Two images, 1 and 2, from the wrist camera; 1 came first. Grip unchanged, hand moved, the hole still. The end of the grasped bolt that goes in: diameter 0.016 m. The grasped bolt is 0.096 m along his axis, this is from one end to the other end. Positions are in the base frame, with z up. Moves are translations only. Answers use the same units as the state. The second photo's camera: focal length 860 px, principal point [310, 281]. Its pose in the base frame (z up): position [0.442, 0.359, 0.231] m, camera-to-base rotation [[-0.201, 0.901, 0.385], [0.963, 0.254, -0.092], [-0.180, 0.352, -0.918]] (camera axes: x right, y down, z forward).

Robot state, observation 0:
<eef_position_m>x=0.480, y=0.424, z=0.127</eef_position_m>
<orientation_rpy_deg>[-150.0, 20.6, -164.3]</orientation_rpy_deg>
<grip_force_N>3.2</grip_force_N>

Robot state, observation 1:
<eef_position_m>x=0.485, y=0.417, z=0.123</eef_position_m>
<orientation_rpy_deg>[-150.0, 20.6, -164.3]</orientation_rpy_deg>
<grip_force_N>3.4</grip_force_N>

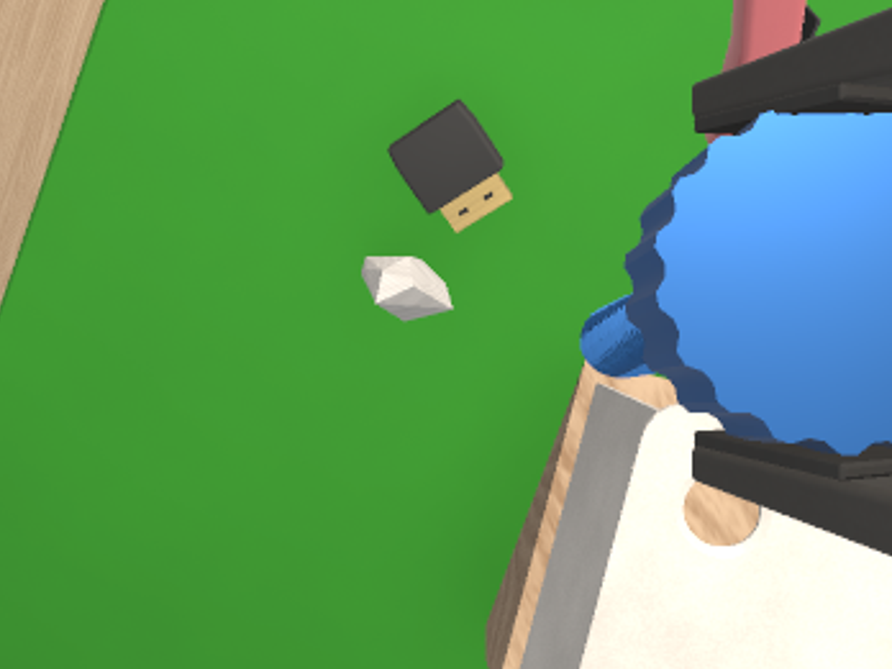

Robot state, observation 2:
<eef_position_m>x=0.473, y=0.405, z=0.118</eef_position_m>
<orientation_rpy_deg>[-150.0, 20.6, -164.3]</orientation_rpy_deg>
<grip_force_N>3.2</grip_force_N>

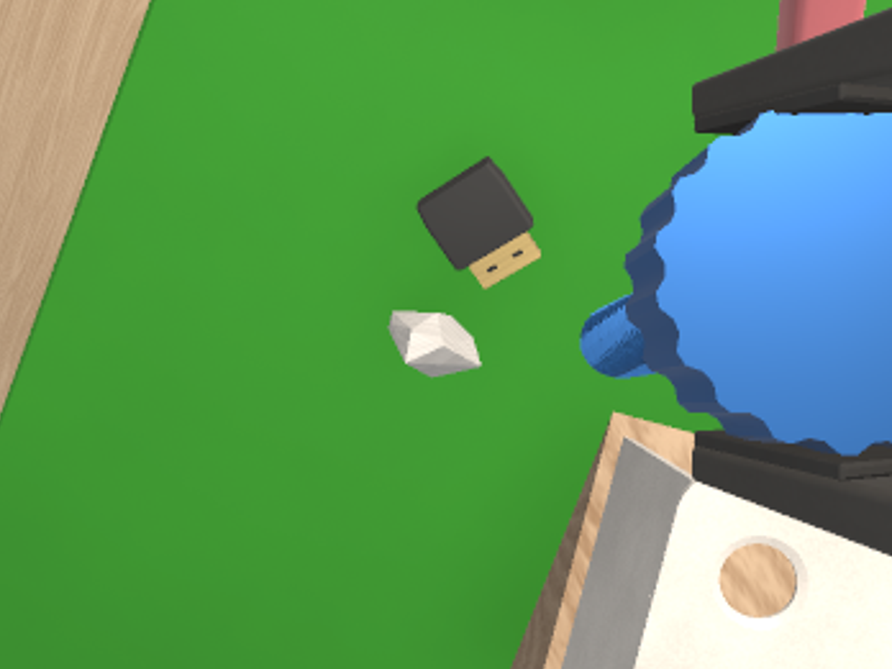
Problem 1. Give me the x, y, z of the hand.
x=0.473, y=0.405, z=0.118

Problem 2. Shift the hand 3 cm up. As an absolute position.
x=0.473, y=0.405, z=0.148
